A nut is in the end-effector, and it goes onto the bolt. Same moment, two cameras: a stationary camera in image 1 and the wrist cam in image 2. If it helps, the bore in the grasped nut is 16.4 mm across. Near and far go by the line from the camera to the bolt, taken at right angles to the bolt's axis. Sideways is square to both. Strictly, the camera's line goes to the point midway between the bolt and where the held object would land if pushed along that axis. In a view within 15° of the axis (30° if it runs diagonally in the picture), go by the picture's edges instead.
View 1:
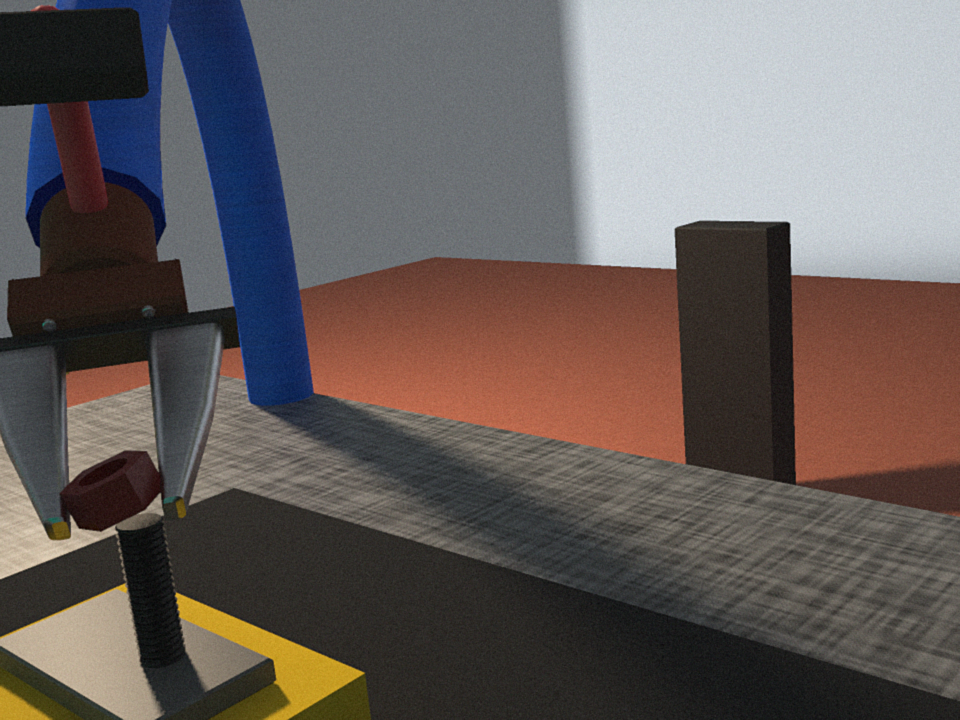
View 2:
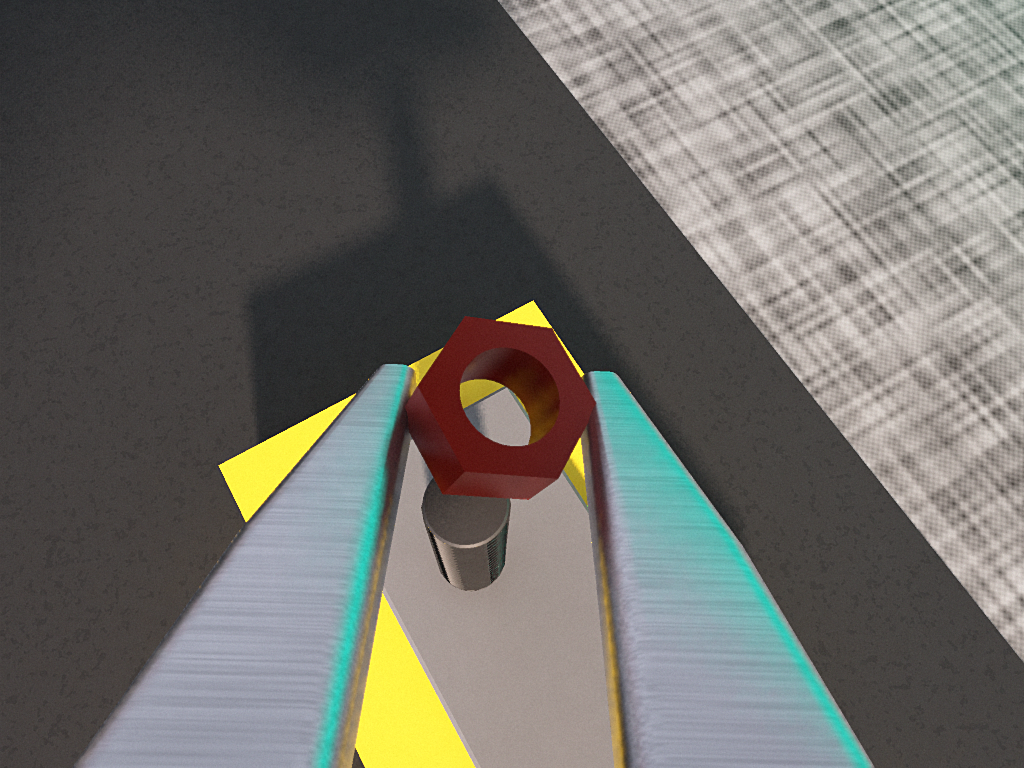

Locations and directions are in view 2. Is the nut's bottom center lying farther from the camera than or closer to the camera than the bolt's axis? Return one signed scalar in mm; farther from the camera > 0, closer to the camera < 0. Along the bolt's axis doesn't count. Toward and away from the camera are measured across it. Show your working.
View 2: bottom at (485, 423), bolt at (465, 503)
View 1: bottom at (123, 507), bolt at (138, 521)
Let g be the gap along the axis, d the offset away from view 2's camera, and s the offset to the right in view 2
s ≈ 4.1 mm
In view 2 it looks 13.0 mm out along the axis: 0.25 g + 0.97 d - 0.06 s = 13.0
In view 1 it looks 5.2 mm out along the axis: 0.94 g - 0.34 d = 5.2
Solving: g = 9.6 mm, d = 11.2 mm
Answer: 11.2
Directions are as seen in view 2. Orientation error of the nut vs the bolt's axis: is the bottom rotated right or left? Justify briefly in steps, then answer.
Bottom at (485, 423)
10 mm back along its center line: (503, 403)
If it were straight, that would be at (485, 402)
The difference has a component of 18.5 px right
At about 6.28 px/mm, that's 18.5 / 6.28 = 2.9 mm
Its top leans asin(2.9 / 10) = 17° that way, so its bottom points left
Answer: Left
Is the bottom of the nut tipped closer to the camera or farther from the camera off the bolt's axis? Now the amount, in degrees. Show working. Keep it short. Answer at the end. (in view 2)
Bottom at (485, 423)
10 mm back along its center line: (503, 403)
If it were straight, that would be at (485, 402)
The difference has a component of 1.2 px closer to the camera
At about 5.85 px/mm, that's 1.2 / 5.85 = 0.2 mm
Its top leans asin(0.2 / 10) = 1° that way, so its bottom points farther from the camera
Answer: 1° farther
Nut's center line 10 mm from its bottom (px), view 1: (108, 481)
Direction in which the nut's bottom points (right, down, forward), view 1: [0.37, 0.88, 0.31]
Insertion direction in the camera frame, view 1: [0.09, 0.97, 0.24]
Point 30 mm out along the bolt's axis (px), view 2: (460, 450)
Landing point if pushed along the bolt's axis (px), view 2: (485, 442)
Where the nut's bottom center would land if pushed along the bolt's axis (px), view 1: (128, 535)
